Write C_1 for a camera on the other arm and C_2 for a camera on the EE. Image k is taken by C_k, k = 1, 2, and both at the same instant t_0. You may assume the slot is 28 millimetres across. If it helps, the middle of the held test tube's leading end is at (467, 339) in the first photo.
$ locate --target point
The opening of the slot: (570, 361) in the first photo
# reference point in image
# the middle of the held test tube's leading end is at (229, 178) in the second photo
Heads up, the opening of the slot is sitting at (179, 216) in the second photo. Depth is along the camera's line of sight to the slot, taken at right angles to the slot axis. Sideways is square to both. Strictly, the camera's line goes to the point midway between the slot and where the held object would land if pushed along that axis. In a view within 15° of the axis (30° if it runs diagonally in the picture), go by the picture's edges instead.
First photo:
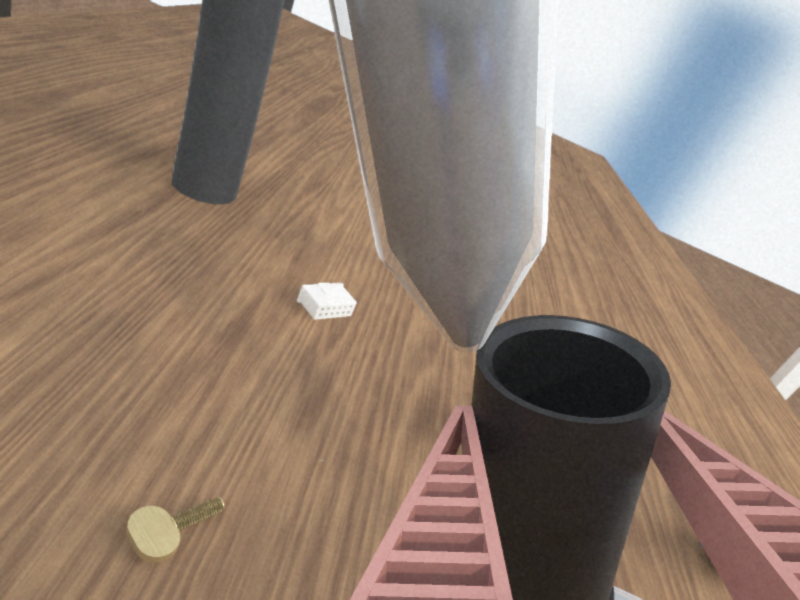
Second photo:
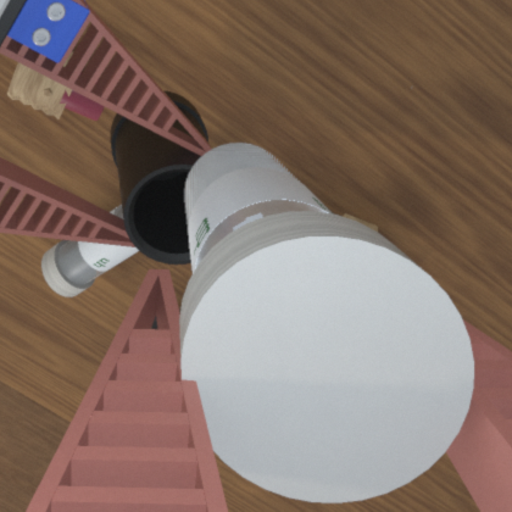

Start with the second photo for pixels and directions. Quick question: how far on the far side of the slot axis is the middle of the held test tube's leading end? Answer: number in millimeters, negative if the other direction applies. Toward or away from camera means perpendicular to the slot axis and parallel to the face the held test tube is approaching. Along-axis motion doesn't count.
-7.1

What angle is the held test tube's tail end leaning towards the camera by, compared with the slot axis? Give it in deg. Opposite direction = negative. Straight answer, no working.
15

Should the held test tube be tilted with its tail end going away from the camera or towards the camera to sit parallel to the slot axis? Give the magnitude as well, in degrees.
15 deg away

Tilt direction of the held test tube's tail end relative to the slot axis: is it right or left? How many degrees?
1 deg left

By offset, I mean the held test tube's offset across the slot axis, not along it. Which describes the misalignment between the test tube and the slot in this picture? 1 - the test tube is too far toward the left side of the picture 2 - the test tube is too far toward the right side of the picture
2

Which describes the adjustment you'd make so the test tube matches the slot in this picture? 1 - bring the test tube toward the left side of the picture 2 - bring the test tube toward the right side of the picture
1
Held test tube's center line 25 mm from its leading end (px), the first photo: (459, 230)
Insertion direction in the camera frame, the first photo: [-0.02, 0.88, 0.48]
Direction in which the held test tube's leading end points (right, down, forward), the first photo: [0.13, 0.74, 0.66]
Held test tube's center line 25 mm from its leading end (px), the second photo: (237, 194)
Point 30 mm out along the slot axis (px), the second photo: (194, 267)
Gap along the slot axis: 1.1 mm
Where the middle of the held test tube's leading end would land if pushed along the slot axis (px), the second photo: (228, 176)
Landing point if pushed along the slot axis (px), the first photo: (466, 343)
